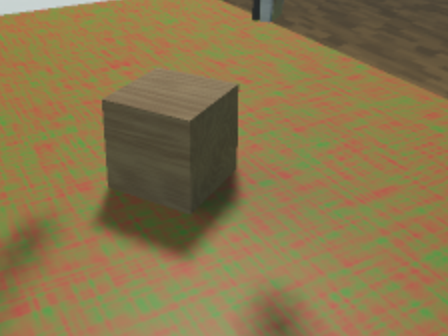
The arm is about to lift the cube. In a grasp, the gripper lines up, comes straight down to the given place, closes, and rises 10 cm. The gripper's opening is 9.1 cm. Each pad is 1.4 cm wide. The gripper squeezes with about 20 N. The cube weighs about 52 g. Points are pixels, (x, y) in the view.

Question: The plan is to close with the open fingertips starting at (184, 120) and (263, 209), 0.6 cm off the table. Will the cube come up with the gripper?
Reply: No
